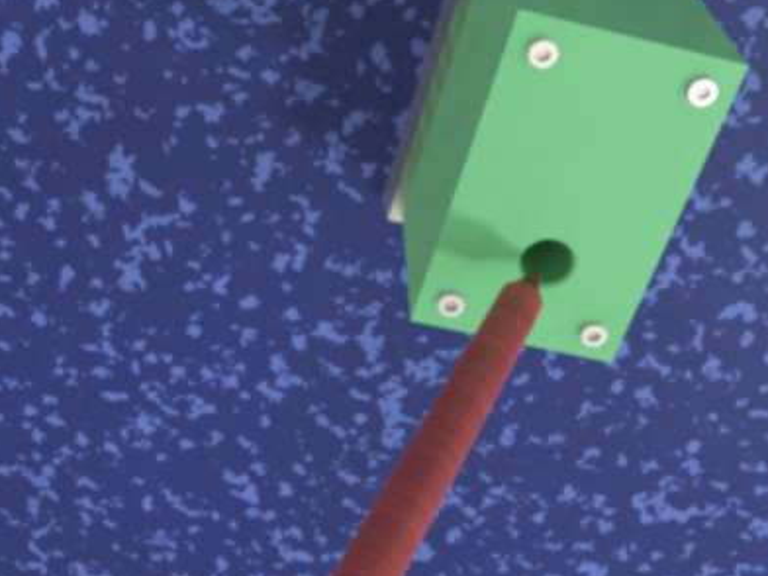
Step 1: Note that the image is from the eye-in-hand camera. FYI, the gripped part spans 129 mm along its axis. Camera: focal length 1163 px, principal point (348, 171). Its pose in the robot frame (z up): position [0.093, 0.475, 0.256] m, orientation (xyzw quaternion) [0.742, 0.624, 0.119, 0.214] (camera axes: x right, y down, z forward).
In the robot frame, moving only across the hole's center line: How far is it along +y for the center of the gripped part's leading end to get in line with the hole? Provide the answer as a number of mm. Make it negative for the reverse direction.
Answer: 1.8
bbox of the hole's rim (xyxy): [519, 241, 573, 285]
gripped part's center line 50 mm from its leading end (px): (430, 463)
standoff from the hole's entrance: 2.2 mm
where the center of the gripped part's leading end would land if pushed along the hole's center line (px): (535, 263)
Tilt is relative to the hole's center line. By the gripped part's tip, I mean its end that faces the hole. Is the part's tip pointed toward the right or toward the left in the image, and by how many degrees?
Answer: Toward the right, 23°
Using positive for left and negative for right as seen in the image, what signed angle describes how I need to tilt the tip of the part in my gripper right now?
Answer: 23°
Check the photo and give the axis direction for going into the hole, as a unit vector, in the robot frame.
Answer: [-0.04, -0.08, -1.00]
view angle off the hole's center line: 35 degrees
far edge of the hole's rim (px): (552, 285)
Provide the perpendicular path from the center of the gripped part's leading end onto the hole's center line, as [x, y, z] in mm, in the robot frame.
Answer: [0.5, 1.8, -0.2]
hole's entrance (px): (546, 263)
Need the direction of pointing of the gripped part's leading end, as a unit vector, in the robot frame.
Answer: [0.05, 0.32, -0.95]
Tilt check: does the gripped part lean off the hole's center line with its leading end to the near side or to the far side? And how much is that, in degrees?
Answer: far side, 8 degrees
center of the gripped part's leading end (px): (537, 270)
